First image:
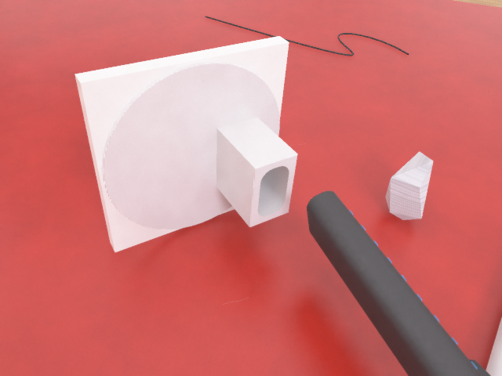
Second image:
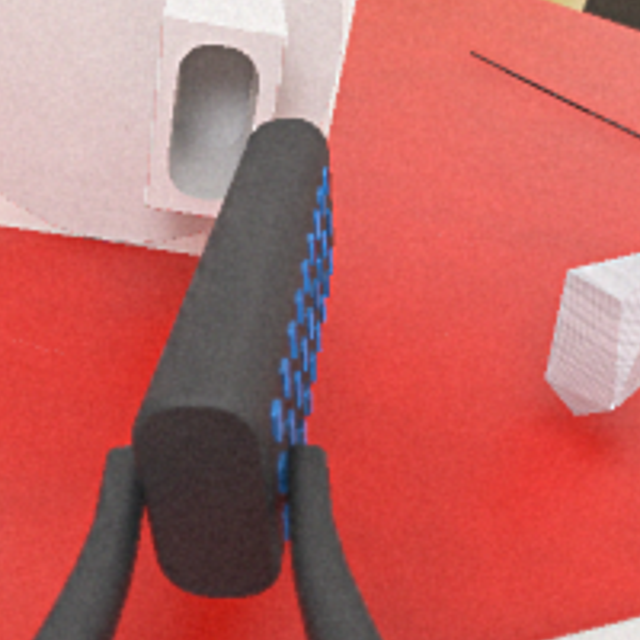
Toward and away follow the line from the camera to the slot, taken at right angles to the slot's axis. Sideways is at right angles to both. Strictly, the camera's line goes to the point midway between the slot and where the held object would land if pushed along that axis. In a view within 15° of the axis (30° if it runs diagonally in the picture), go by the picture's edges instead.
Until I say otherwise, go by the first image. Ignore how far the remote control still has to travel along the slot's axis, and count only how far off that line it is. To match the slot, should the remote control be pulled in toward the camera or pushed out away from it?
Pulled in

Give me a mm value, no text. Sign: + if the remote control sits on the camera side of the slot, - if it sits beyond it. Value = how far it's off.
-17.5

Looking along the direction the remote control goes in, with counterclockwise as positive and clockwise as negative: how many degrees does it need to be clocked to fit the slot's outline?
-15.3°

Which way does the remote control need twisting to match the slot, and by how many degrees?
Clockwise, 15.3°

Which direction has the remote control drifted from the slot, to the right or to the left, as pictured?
It has drifted to the right.

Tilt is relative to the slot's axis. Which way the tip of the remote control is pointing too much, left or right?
It points too much to the right.

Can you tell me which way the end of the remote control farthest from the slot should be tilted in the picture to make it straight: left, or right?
Right

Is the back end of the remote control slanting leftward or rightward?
It slants leftward.

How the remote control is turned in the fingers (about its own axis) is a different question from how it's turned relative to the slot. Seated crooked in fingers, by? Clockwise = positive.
-5.5°

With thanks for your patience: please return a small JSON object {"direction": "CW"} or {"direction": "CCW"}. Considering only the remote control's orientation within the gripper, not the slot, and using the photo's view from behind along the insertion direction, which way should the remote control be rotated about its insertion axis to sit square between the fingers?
{"direction": "CW"}
